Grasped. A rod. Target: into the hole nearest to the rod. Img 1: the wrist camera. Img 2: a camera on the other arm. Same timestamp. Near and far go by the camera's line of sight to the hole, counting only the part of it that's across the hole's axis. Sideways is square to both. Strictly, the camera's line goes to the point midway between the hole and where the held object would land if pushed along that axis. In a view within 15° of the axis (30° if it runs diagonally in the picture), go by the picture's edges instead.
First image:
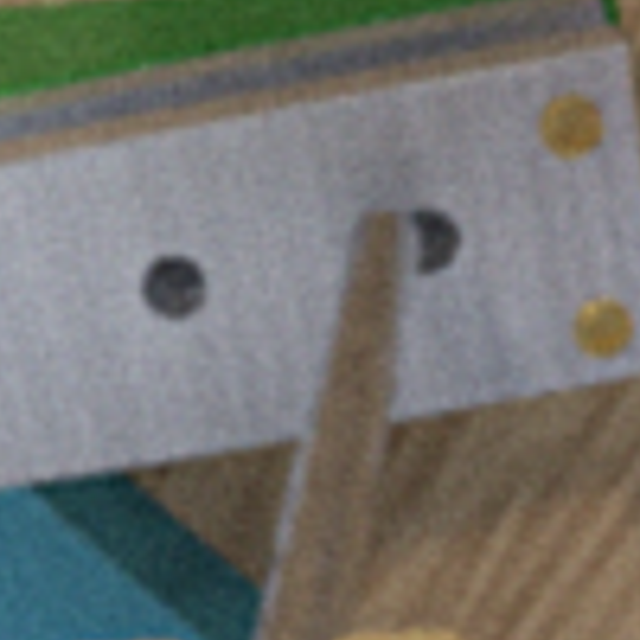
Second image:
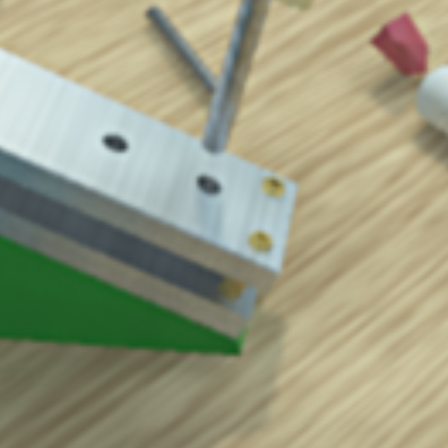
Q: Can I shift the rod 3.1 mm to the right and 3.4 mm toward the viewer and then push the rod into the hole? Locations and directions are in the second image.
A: Not yet. Swing the rod's tail end 8 degrees to the right and 12 degrees away from the viewer, pivoting on its leading end. Then make that move, and push it straight in.
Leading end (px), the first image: (385, 237)
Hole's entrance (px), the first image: (425, 241)
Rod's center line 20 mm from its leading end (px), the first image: (350, 407)
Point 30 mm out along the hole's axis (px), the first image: (445, 418)
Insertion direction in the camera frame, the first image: [-0.05, -0.35, 0.94]
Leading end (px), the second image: (213, 144)
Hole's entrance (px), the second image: (209, 185)
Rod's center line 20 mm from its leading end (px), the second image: (233, 76)
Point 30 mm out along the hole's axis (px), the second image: (271, 75)
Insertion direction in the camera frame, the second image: [-0.35, 0.66, 0.66]
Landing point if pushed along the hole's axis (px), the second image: (200, 168)
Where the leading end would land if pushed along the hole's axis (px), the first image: (383, 204)
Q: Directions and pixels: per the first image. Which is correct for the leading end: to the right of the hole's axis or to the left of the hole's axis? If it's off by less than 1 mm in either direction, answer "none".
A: Left
